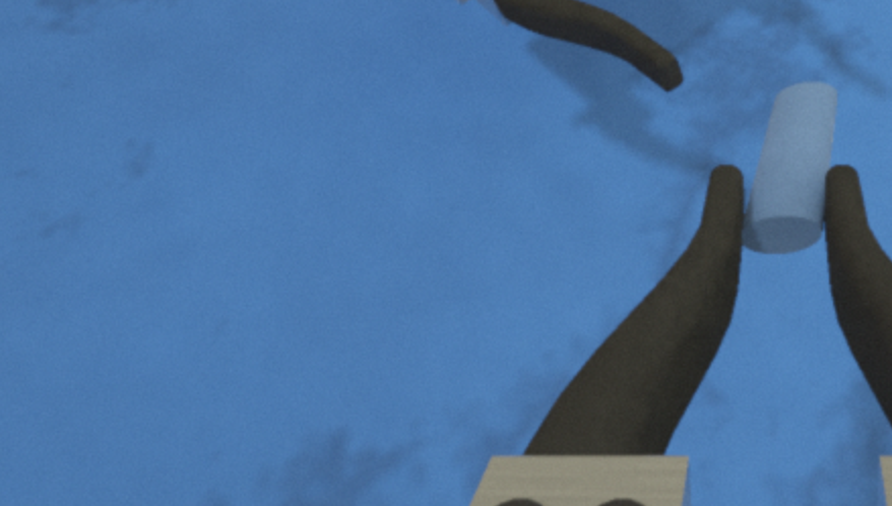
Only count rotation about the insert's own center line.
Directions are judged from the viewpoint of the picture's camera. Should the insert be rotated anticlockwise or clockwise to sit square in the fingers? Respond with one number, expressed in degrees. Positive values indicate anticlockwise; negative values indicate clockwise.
-14.5

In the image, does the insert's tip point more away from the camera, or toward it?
Away

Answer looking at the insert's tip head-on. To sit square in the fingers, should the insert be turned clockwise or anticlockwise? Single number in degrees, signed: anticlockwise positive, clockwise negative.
14.5
